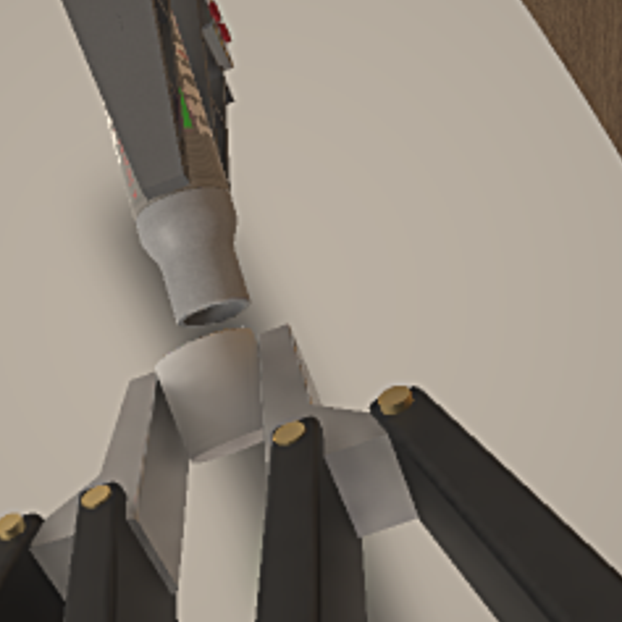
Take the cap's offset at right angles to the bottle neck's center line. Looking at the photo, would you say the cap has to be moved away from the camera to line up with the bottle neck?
No
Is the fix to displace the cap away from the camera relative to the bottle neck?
No
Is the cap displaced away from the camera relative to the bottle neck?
Yes
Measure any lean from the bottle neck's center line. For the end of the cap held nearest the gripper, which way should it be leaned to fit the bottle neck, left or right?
left
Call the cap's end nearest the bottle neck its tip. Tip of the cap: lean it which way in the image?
Right
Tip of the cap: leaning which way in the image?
Left
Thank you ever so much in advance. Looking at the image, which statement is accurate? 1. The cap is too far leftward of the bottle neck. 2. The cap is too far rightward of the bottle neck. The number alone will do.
1
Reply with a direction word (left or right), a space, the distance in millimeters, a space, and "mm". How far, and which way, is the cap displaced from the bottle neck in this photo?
left 3.7 mm
